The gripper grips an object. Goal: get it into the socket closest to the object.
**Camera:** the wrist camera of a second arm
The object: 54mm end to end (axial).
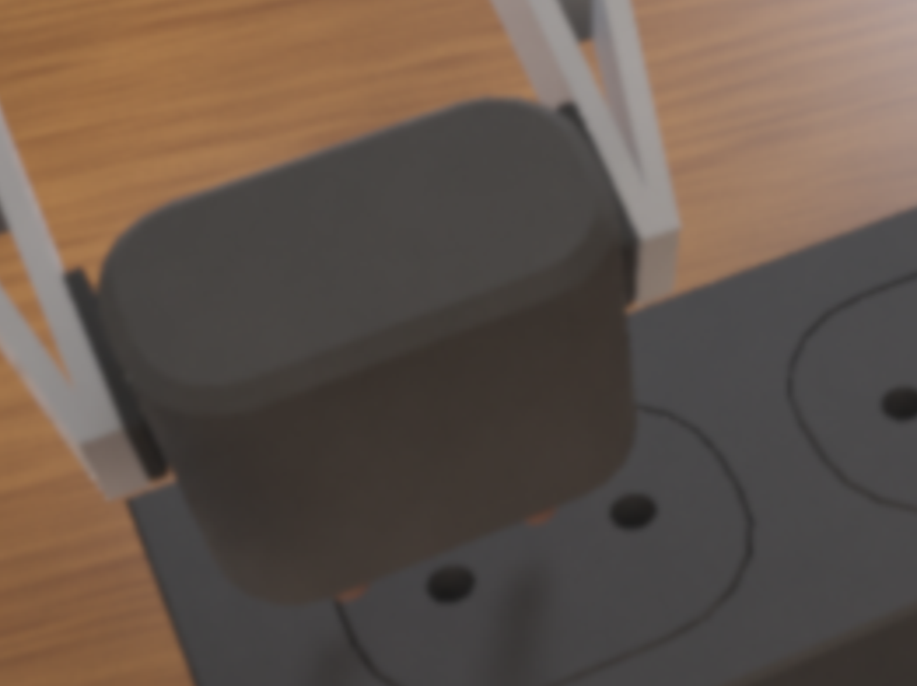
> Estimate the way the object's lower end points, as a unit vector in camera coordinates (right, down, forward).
[-0.09, 0.47, 0.88]
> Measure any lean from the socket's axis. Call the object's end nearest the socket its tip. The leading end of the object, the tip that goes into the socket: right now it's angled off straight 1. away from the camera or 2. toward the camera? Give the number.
1
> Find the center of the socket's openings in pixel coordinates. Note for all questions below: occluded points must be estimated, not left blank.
(543, 547)
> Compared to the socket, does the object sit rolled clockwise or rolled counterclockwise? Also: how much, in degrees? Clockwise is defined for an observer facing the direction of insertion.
0°
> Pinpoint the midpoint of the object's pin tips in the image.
(442, 543)
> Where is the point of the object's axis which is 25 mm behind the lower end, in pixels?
(408, 419)
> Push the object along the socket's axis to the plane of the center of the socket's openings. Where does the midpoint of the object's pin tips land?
(448, 561)
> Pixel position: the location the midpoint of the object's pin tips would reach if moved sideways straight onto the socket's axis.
(538, 529)
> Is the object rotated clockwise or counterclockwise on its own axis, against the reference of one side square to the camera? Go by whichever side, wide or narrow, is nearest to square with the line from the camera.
Counterclockwise
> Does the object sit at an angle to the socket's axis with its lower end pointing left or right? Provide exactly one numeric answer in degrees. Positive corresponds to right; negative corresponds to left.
-1
